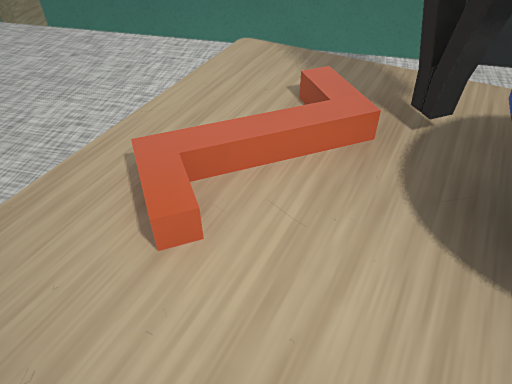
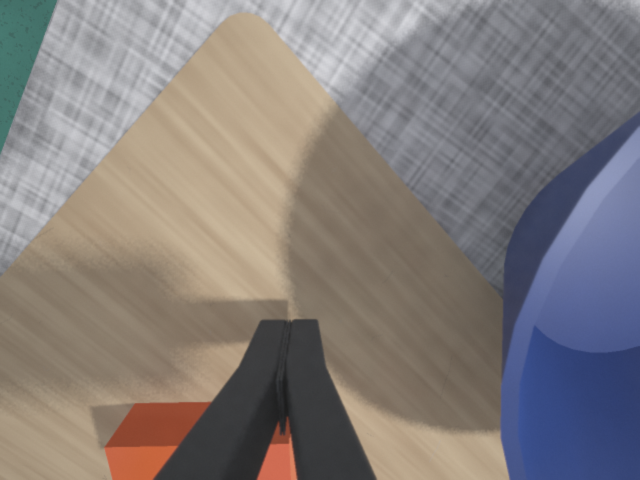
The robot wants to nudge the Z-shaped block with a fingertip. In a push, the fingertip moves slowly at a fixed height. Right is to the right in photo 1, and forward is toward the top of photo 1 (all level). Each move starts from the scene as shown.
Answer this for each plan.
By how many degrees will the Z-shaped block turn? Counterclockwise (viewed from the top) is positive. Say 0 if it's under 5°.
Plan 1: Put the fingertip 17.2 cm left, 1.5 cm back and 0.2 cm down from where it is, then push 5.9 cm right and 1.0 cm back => 12
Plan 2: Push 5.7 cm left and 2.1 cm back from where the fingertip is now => 0
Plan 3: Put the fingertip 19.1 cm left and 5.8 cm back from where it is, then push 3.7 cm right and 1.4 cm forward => 0
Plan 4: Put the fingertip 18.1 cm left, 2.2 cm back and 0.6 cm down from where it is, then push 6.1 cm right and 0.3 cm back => 12
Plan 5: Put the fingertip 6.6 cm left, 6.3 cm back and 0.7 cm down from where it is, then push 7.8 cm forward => 26
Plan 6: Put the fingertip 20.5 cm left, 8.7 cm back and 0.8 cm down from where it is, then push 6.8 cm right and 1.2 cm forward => 10
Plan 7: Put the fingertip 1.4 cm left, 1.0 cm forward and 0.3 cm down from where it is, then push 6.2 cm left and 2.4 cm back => 0
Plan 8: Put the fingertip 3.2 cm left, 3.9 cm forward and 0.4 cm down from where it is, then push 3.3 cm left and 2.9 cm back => 0
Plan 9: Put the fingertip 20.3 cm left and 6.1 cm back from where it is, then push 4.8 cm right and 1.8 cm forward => 0
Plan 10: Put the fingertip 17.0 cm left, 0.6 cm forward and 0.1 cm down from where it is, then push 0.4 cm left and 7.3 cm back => 19
